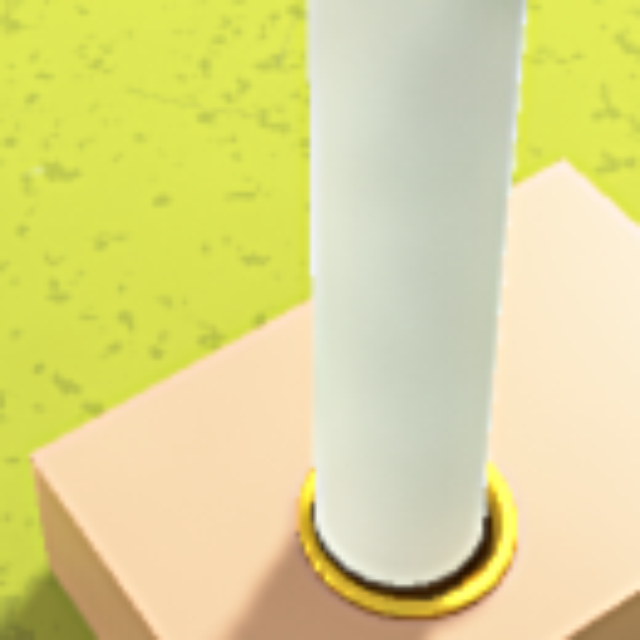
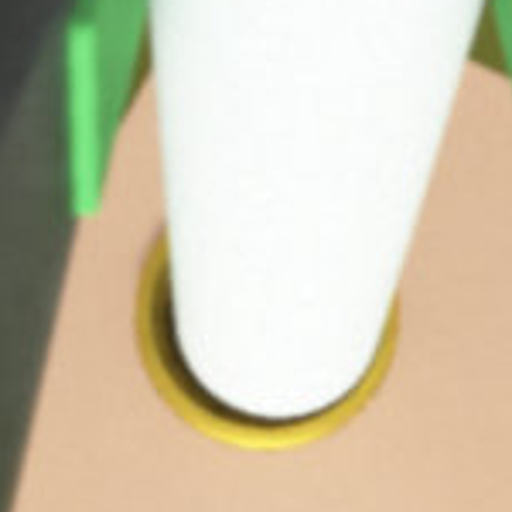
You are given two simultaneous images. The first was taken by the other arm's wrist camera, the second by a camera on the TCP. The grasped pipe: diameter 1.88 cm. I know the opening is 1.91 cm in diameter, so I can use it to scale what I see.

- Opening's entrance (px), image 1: (406, 514)
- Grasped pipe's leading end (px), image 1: (398, 510)
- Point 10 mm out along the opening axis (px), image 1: (408, 463)
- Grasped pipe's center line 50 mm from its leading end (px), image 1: (408, 219)
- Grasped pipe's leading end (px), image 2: (279, 310)
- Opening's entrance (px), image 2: (267, 311)
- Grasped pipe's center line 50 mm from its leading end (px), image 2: (296, 151)
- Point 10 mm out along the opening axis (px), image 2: (269, 285)
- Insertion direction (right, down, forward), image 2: [-0.04, 0.40, 0.92]
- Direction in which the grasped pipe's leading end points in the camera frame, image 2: [-0.04, 0.40, 0.92]
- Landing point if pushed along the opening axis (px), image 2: (278, 311)
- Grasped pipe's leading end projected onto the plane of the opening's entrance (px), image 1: (398, 510)

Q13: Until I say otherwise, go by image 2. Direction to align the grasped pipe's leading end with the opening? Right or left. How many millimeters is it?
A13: Left, 1 mm

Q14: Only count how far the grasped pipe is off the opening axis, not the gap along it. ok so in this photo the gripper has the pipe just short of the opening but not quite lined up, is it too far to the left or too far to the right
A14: too far to the right

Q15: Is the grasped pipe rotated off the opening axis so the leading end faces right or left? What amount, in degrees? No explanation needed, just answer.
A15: 0°

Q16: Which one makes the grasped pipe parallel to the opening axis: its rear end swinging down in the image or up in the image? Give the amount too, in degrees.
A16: 0°

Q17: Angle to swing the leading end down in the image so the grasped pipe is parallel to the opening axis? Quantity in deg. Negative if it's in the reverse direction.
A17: 0
